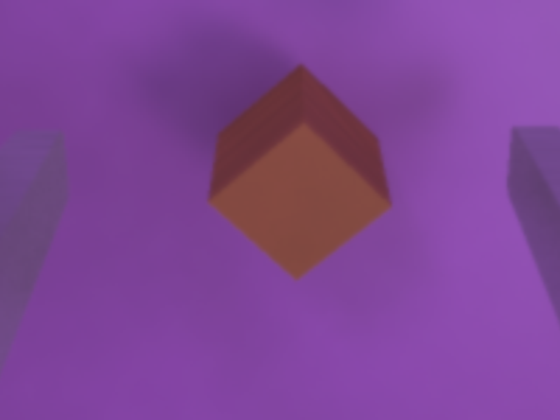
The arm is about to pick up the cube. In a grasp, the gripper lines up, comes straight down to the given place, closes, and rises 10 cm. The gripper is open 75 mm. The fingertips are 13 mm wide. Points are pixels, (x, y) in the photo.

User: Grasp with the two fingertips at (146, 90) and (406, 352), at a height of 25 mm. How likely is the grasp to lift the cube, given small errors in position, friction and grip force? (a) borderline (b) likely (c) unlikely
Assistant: a
